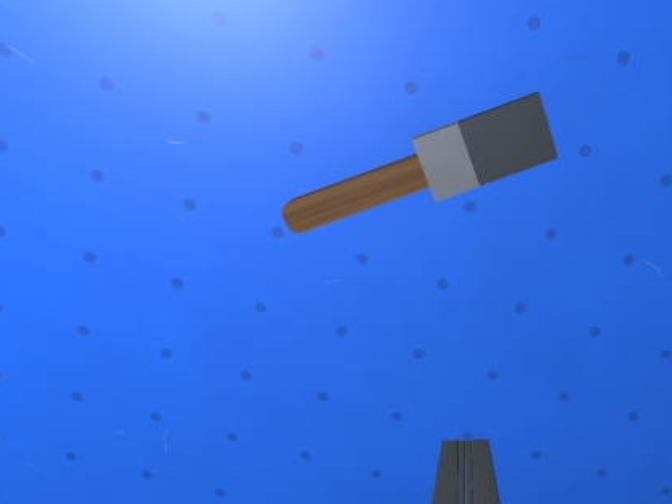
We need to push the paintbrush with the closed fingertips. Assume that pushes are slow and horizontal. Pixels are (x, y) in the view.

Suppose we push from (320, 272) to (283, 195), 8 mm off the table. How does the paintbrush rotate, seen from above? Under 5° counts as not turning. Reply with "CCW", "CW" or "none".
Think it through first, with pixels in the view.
In the view, it goes mostly up.
The center of mass is at (430, 167).
The push's line passes left of the center of mass.
Pushing up, left of the center of mass, turns it clockwise.
Answer: CW
